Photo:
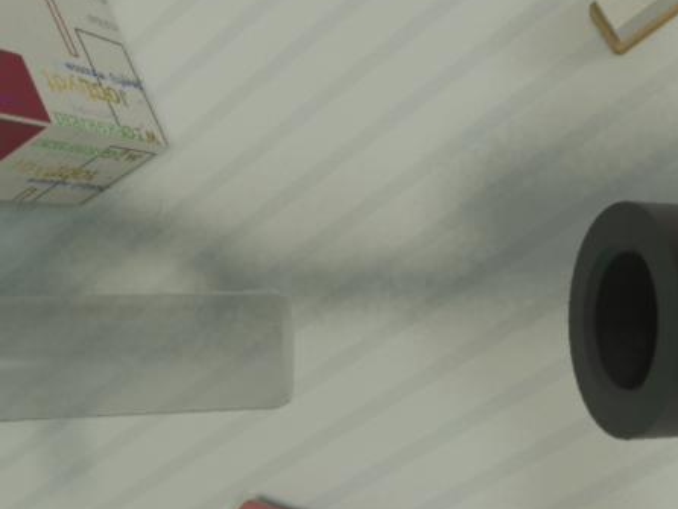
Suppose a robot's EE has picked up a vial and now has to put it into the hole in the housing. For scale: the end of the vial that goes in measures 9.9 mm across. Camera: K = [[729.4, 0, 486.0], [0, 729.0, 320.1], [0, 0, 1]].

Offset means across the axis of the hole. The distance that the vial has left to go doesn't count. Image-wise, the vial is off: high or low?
Low
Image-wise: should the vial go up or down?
Up
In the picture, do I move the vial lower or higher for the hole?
Move it higher in the picture.
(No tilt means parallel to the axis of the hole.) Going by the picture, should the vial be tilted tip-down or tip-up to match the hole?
tip-down
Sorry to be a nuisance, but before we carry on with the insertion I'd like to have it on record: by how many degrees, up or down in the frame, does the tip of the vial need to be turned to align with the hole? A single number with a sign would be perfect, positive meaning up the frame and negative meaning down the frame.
-2°
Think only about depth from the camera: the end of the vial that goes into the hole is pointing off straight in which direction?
Toward the camera
